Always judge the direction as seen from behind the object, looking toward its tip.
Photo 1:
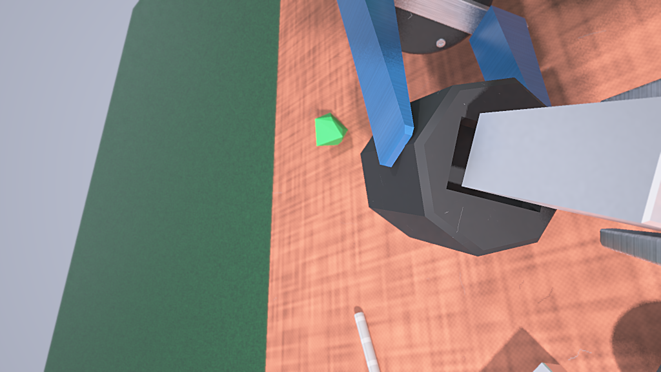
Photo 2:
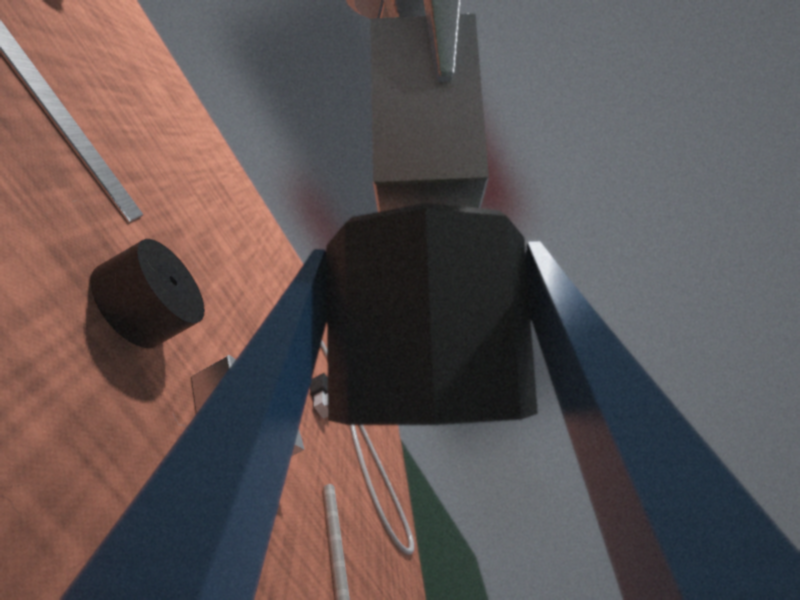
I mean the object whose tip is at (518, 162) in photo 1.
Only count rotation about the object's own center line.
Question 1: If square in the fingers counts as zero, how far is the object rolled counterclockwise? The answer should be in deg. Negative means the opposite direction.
-13.6
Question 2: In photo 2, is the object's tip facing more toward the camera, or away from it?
Toward
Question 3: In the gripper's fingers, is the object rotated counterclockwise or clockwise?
Clockwise
